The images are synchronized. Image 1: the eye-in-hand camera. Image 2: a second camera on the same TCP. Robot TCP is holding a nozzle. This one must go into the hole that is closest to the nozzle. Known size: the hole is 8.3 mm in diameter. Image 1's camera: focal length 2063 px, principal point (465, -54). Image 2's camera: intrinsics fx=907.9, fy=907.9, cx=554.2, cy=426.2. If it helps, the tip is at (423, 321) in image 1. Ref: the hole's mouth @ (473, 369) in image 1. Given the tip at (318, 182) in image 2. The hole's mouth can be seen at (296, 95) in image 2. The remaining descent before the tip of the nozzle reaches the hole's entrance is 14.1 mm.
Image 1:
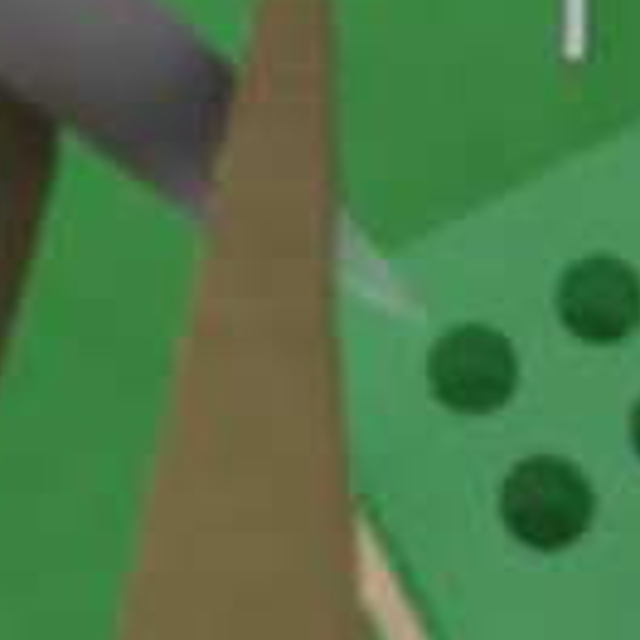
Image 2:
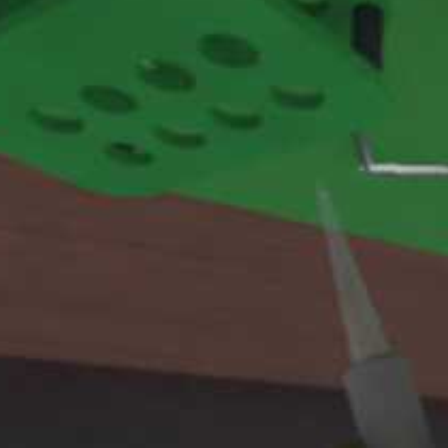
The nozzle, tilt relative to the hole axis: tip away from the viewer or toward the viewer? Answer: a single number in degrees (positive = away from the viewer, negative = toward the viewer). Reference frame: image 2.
6
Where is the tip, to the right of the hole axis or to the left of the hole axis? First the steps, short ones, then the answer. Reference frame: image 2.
Tip at (318, 182), hole at (296, 95)
Gap along the axis ≈ 14.1 mm
Pushed straight in, it lands at (323, 95)
Its miss has a component of 26.8 px to the right
Scale that way ≈ 6.85 px/mm
Offset = 26.8 / 6.85 = 3.9 mm
Answer: Right
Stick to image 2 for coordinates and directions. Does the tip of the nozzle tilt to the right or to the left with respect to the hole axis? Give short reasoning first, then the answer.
Tip at (318, 182)
30 mm back along its center line: (374, 366)
If it were straight, that would be at (309, 377)
The difference has a component of 64.0 px to the right
At about 7.15 px/mm, that's 64.0 / 7.15 = 9.0 mm
Its tail end leans asin(9.0 / 30) = 17° that way, so its tip points to the left
Answer: Left
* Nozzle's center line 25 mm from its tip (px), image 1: (308, 225)
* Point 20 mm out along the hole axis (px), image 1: (473, 298)
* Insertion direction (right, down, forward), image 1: [0.00, 0.46, 0.89]
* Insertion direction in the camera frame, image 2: [0.00, -0.98, 0.18]
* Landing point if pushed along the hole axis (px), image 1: (426, 368)
